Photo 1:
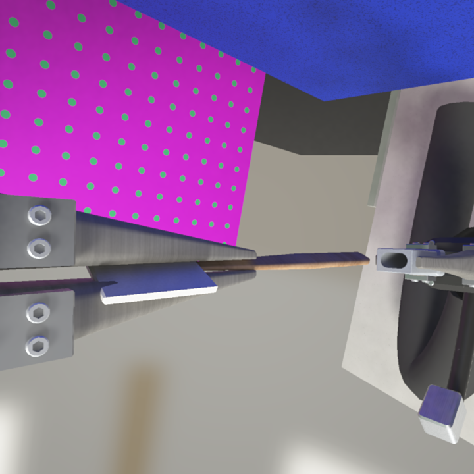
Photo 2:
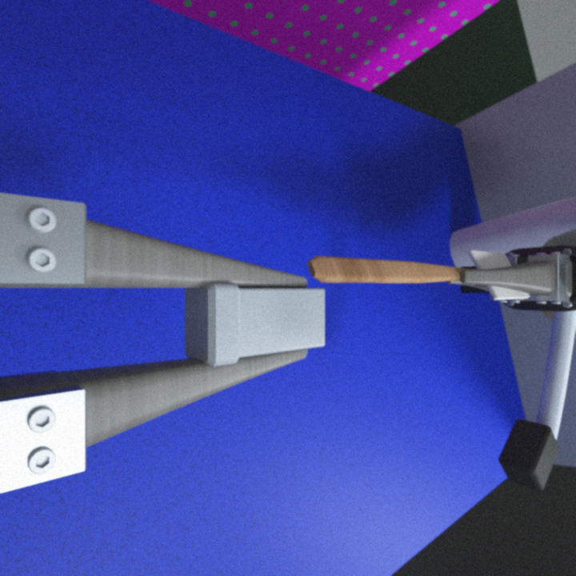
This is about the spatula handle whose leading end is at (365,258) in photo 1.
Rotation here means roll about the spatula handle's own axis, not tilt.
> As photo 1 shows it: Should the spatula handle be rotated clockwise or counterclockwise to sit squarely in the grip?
Counterclockwise
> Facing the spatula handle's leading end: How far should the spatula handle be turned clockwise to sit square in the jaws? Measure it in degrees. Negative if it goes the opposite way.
29
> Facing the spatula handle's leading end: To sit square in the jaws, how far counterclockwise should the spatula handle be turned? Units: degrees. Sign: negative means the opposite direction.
-29
